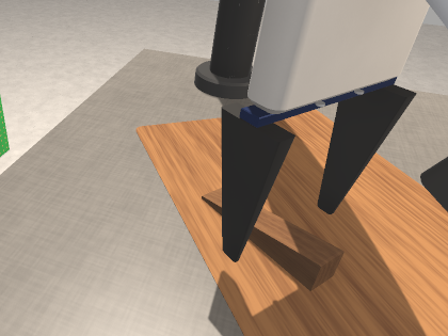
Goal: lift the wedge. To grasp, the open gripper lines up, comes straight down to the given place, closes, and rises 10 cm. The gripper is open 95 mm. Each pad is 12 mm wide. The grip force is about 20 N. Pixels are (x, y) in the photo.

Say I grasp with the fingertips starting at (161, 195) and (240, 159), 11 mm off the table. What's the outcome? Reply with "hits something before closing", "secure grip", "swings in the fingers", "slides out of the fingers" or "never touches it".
never touches it
